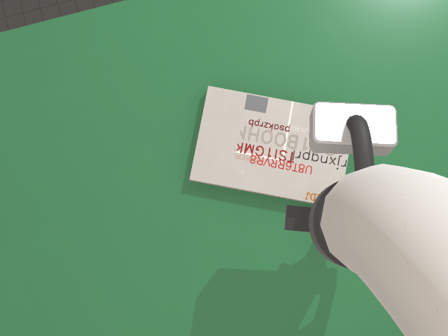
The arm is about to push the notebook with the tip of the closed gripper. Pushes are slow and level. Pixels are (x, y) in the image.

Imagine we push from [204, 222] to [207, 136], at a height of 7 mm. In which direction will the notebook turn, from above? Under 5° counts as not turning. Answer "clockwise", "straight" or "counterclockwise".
clockwise
